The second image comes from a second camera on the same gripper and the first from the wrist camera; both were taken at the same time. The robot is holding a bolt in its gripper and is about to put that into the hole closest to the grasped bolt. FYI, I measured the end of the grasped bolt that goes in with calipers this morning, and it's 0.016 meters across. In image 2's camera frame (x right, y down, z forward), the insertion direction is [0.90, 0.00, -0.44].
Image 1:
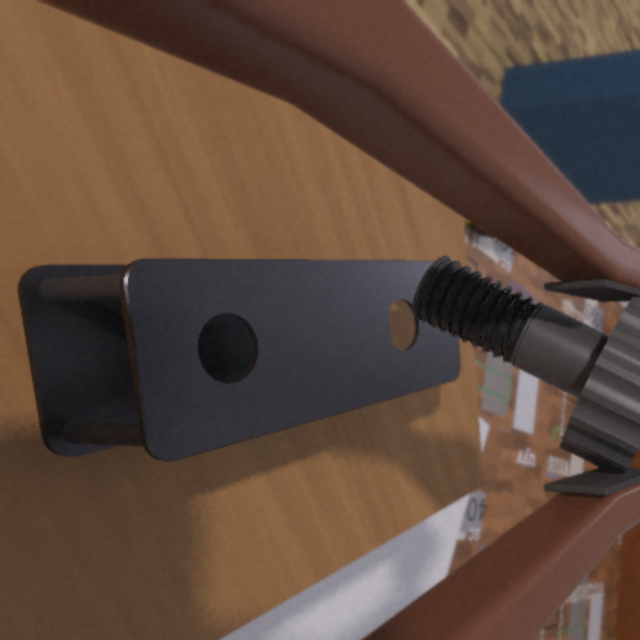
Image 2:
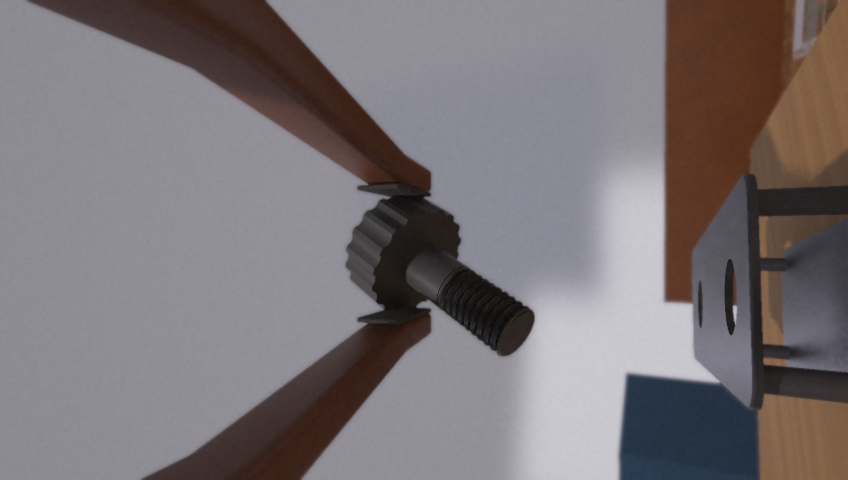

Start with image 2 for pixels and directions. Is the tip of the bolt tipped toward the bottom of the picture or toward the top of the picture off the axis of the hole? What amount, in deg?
Down, 28.6 degrees

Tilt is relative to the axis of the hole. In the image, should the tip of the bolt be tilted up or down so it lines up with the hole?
up

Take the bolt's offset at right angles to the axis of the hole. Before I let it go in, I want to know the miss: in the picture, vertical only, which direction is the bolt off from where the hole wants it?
Down

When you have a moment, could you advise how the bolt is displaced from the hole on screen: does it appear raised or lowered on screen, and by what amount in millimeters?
Lowered, 12 mm

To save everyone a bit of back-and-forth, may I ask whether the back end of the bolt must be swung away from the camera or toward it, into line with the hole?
Toward

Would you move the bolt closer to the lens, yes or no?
Yes

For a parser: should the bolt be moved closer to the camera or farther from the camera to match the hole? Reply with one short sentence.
It should be moved closer to the camera.

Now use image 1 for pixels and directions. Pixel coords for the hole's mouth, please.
(229, 348)

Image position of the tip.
(430, 286)

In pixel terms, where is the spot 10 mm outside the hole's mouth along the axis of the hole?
(264, 347)

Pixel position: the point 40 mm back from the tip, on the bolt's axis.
(593, 366)

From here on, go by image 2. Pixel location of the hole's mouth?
(730, 296)

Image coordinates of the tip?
(518, 334)

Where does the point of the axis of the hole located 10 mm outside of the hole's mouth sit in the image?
(676, 294)

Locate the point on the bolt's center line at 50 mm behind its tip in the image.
(403, 251)

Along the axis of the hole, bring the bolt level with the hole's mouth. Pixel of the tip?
(724, 351)

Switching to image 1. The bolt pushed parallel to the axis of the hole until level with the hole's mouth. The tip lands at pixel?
(258, 293)

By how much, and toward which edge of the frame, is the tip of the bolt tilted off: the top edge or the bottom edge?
27.8° toward the top edge

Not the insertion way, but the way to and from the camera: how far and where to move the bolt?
9 mm closer to the camera

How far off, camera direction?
9 mm too far from the camera.

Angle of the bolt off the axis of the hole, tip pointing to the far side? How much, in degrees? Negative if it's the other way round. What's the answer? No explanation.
-14.6

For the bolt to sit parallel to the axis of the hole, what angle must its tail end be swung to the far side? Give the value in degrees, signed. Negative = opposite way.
-14.6
